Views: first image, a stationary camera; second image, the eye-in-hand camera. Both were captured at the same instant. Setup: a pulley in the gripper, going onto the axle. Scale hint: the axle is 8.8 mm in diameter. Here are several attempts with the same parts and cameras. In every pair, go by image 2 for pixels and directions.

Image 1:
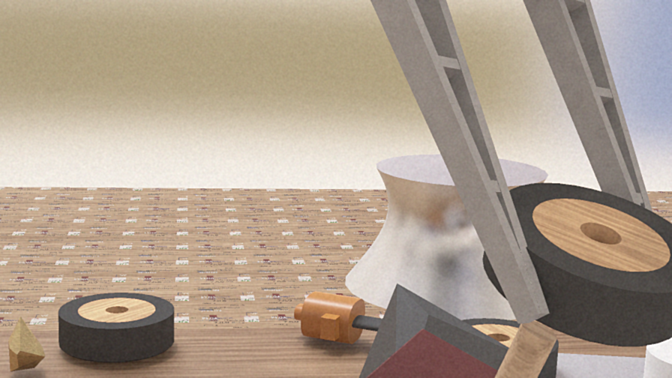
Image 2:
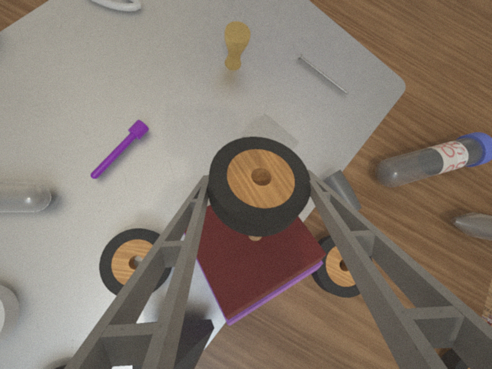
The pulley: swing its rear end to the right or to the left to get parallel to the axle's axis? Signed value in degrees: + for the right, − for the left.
-11
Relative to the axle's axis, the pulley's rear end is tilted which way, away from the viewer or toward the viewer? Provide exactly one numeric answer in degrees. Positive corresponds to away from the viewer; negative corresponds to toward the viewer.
1
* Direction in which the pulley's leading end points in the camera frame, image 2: [-0.17, 0.50, 0.85]

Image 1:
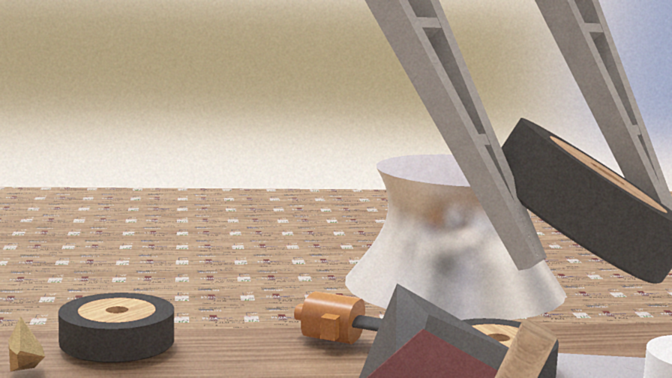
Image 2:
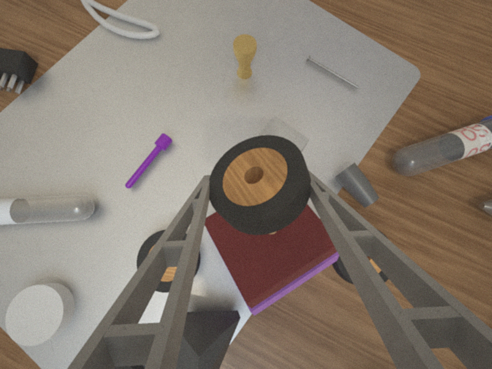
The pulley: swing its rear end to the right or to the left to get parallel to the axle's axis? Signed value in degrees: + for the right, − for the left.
12
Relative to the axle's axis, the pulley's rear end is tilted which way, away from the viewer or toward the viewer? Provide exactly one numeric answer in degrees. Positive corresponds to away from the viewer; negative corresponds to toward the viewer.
4
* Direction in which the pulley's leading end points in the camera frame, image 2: [0.37, 0.51, 0.77]
